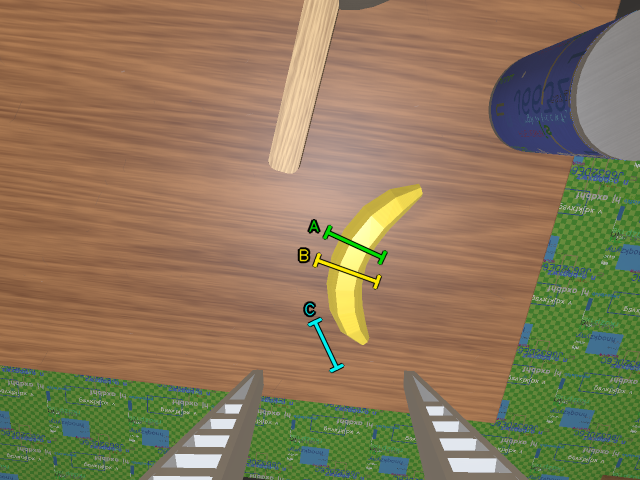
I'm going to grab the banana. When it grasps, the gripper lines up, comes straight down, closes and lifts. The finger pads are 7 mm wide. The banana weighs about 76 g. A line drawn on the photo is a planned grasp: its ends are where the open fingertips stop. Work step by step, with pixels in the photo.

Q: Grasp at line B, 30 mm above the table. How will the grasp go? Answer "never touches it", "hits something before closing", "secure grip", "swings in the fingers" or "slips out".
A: Open fingertips: [317, 260] and [377, 281]
Way in: clear.
Between the pads: nothing. They close 3 mm short of it.
Answer: never touches it
